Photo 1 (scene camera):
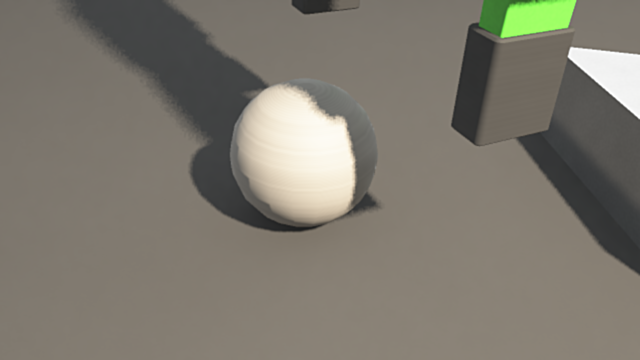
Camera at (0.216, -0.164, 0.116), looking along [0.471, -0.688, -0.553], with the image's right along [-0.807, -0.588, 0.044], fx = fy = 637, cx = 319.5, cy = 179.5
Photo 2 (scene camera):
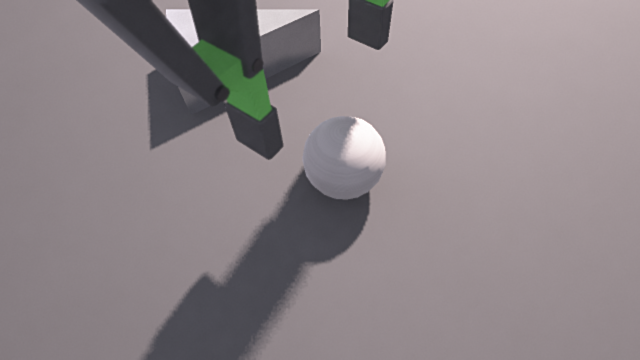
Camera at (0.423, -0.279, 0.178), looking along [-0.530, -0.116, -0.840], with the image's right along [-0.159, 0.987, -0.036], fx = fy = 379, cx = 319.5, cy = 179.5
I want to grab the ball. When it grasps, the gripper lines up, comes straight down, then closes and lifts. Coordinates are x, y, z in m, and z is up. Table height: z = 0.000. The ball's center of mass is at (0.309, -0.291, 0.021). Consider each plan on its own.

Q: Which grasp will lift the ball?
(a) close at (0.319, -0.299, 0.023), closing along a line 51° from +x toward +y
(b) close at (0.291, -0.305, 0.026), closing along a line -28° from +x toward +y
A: (a)

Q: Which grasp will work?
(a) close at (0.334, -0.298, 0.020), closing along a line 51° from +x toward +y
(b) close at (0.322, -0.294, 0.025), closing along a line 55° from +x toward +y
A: (b)

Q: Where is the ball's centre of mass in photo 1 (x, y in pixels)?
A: (304, 153)

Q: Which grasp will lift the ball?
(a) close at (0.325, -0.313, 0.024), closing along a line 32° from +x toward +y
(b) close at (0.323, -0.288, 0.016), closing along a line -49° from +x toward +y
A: (b)

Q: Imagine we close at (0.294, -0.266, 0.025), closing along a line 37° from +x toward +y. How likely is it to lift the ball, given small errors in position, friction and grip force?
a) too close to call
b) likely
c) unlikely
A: c

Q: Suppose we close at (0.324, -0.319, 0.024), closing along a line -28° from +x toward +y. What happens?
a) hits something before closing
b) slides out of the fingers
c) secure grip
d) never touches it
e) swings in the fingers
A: a

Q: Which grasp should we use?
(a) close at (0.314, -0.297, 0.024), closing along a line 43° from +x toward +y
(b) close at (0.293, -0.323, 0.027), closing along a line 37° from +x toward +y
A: (a)
